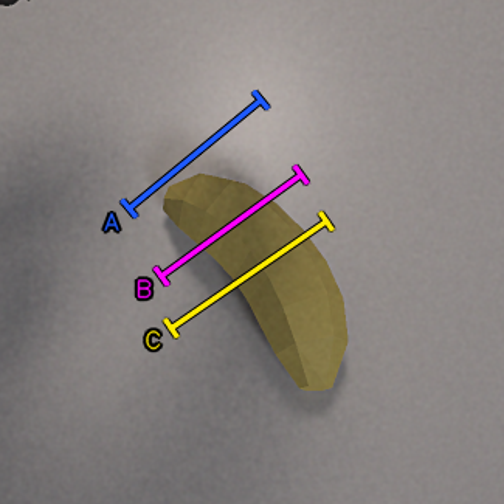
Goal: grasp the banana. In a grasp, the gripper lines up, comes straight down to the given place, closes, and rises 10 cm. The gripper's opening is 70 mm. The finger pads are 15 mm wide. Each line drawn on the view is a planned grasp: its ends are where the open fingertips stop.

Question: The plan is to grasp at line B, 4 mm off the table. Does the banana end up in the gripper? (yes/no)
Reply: yes
